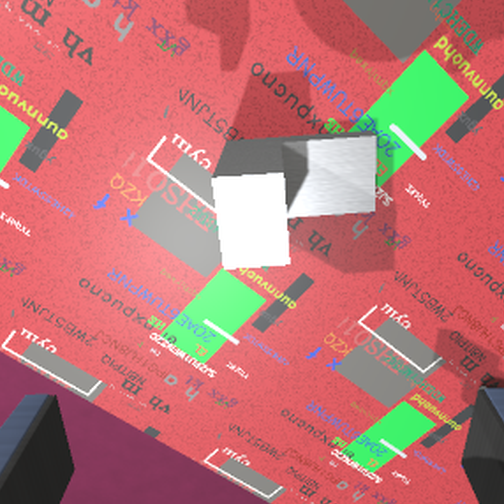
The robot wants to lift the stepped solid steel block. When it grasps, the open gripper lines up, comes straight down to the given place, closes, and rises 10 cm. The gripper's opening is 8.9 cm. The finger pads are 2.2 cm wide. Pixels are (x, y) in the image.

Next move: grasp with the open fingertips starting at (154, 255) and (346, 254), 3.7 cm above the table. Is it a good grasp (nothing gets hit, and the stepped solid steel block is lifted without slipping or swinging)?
Yes
